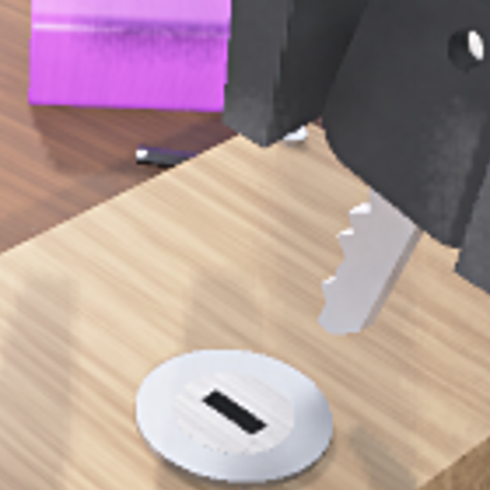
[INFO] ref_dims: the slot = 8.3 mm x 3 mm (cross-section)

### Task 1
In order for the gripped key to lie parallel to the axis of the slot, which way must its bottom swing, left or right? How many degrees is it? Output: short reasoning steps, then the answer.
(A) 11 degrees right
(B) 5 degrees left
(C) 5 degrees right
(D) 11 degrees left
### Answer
Bottom at (331, 324)
30 mm back along its center line: (439, 114)
If it were straight, that would be at (384, 93)
The difference has a component of 58.1 px right
At about 9.89 px/mm, that's 58.1 / 9.89 = 5.9 mm
Its rear end leans asin(5.9 / 30) = 11° that way, so its bottom points left
=> A

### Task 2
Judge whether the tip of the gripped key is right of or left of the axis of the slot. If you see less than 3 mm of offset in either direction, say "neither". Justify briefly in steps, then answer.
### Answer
Bottom at (331, 324), slot at (234, 412)
Gap along the axis ≈ 6.0 mm
Pushed straight in, it lands at (322, 363)
Its miss has a component of 76.9 px right
Scale that way ≈ 8.48 px/mm
Offset = 76.9 / 8.48 = 9.1 mm
=> Right

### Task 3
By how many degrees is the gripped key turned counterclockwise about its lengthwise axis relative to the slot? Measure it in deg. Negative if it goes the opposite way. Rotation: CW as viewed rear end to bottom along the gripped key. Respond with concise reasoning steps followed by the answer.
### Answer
Across its bottom, its midline runs from (324, 317) to (339, 330)
Matched to the slot, that would run from (324, 317) to (339, 330)
So it's rolled about 0°
=> 0

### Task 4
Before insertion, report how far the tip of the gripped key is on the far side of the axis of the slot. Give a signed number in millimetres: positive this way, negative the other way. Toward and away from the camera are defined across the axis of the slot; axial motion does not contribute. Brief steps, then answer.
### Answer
Bottom at (331, 324), slot at (234, 412)
Gap along the axis ≈ 6.0 mm
Pushed straight in, it lands at (322, 363)
Its miss has a component of 64.1 px away from the camera
Scale that way ≈ 5.41 px/mm
Offset = 64.1 / 5.41 = 11.8 mm
=> 11.8

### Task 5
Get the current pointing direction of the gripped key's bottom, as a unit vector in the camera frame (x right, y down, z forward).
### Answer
[-0.21, 0.59, 0.78]

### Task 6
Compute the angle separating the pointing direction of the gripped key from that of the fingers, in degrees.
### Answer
10 degrees

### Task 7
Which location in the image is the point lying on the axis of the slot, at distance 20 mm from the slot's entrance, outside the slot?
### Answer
(259, 272)
